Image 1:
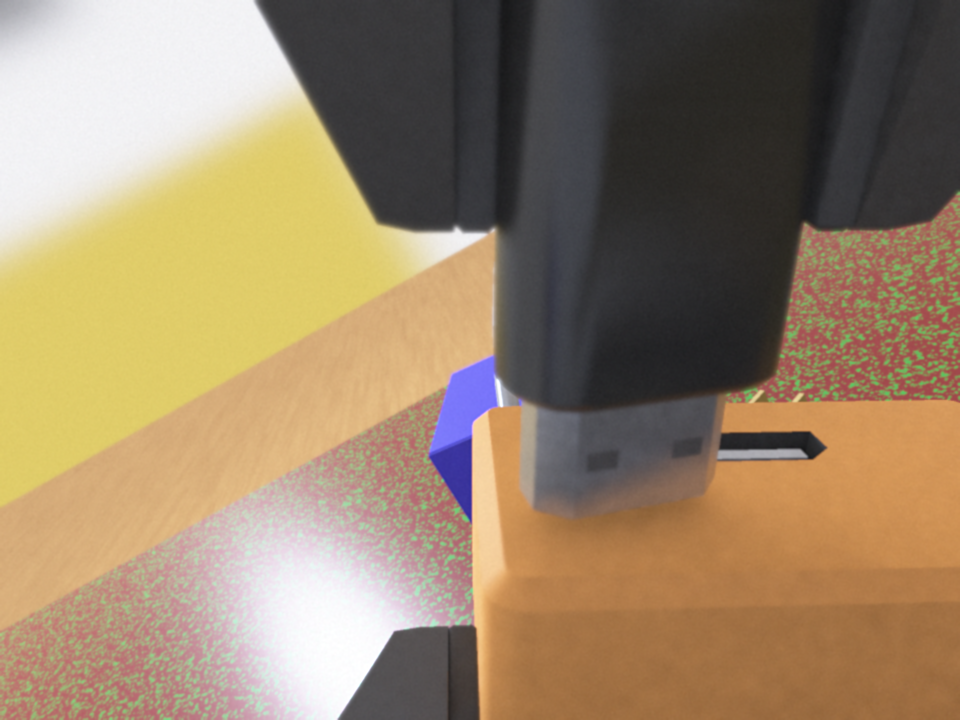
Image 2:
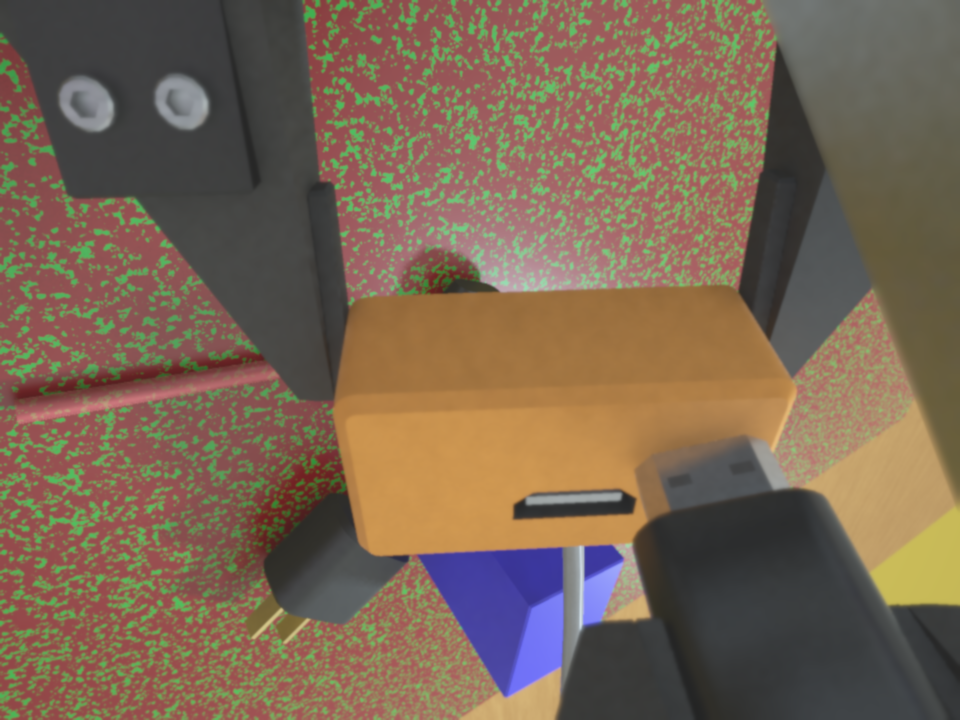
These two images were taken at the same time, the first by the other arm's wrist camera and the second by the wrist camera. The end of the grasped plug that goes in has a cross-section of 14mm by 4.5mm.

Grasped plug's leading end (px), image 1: (623, 492)
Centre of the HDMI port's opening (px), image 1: (740, 446)
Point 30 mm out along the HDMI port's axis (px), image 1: (804, 57)
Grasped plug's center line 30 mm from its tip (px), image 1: (668, 14)
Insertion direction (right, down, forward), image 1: [0.00, 0.93, 0.37]
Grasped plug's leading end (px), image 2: (698, 456)
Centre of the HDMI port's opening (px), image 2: (575, 504)
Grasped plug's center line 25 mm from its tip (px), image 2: (795, 696)
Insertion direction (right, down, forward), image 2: [-0.05, -0.64, 0.77]
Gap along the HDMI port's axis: 2 mm
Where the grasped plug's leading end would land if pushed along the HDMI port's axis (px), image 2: (694, 445)
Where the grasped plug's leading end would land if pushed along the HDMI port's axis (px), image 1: (622, 512)

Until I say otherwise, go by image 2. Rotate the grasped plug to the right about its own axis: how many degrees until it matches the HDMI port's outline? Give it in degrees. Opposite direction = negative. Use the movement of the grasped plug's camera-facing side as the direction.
+15

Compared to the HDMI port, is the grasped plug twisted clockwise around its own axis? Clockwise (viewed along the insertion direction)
No

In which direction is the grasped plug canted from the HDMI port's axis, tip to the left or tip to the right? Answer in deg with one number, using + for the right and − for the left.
0

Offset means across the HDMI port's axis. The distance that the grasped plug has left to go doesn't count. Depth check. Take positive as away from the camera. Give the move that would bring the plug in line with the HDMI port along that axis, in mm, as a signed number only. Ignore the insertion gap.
+5

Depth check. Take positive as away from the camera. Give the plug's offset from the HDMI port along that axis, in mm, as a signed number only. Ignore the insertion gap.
-5

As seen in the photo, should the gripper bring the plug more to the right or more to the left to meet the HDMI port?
It should bring it more to the left.

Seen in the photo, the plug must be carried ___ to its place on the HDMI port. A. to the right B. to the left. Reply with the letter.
B

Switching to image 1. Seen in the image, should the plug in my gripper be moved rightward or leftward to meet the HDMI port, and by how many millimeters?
Rightward, 8 mm

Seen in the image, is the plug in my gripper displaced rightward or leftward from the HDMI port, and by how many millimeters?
Leftward, 8 mm
